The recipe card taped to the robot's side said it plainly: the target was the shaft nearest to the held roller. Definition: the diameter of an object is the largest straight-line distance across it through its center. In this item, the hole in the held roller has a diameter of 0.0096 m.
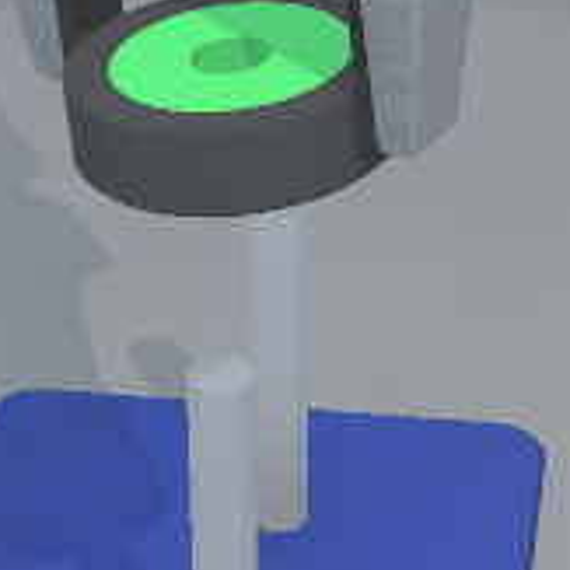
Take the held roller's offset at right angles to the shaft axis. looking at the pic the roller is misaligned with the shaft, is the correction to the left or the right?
to the left

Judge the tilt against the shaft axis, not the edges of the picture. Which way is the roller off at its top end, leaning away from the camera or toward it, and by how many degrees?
Away from the camera, 4°

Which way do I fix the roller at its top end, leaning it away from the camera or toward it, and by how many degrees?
Toward the camera, 4°

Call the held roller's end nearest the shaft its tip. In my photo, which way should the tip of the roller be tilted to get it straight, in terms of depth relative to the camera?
Away from the camera

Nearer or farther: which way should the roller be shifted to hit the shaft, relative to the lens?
Farther

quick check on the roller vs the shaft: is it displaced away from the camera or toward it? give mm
toward the camera, 13.9 mm

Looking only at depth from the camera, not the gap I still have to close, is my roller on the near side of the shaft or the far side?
It's on the near side.

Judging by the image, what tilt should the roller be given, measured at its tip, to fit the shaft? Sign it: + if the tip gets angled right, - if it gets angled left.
-5°

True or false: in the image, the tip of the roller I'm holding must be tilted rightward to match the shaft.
False
